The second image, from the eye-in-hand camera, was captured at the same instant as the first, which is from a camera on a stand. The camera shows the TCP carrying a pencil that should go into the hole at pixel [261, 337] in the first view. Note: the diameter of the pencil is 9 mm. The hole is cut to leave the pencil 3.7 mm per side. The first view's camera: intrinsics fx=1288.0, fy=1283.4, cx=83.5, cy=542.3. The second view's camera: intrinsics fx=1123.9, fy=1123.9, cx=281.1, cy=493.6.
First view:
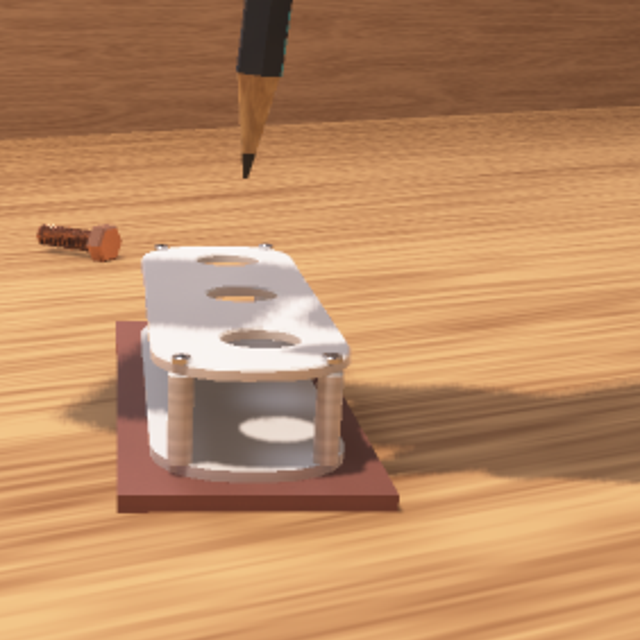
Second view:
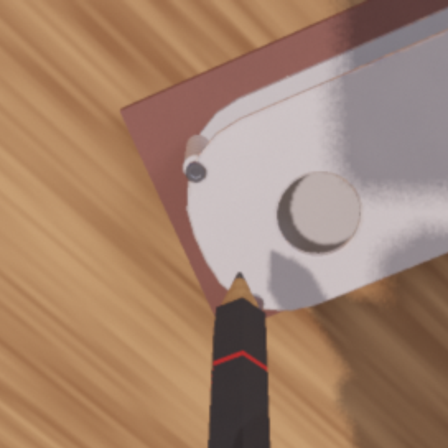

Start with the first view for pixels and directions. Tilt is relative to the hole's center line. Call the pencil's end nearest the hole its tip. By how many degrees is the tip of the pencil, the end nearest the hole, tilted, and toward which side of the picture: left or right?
5° to the left

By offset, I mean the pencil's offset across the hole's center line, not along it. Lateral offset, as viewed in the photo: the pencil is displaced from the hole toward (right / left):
Left

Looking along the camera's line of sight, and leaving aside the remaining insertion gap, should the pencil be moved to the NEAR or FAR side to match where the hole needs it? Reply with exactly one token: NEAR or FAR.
FAR

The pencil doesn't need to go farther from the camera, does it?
Yes, it does.

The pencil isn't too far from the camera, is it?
No, it isn't.

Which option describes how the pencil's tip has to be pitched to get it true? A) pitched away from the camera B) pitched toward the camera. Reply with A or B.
B
